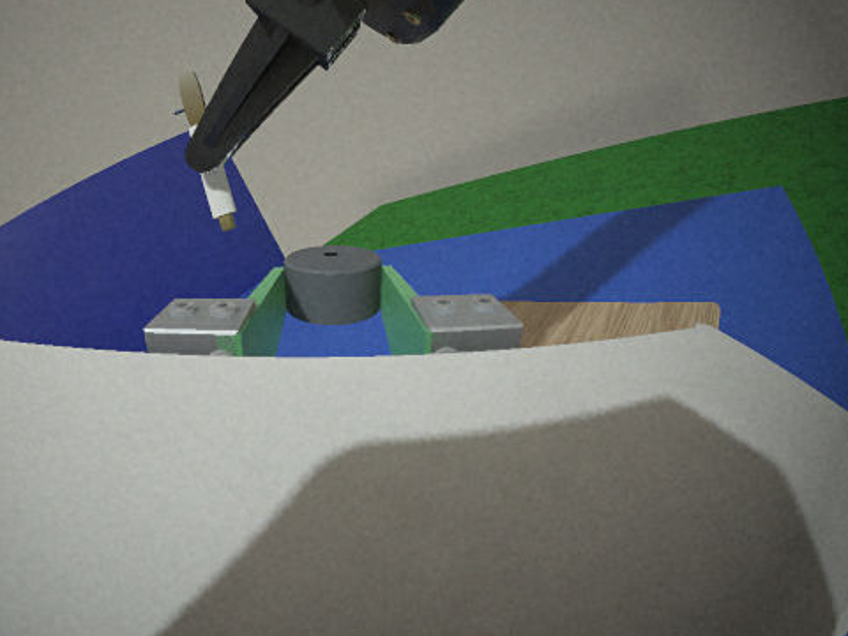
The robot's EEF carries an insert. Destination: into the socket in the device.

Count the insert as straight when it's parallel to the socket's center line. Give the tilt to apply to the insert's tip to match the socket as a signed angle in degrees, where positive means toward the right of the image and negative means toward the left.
-14°
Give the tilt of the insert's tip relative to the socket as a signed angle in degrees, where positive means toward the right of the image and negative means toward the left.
+14°
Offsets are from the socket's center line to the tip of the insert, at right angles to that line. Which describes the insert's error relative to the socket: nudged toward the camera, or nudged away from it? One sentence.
It's nudged toward the camera.
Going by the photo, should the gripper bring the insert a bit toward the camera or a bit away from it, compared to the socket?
A bit away from the camera, 4.5 mm.
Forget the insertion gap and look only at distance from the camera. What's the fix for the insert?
Move it away from the camera.
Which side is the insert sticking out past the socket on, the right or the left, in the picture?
left
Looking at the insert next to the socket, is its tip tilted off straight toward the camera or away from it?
Its tip is tilted off toward the camera.
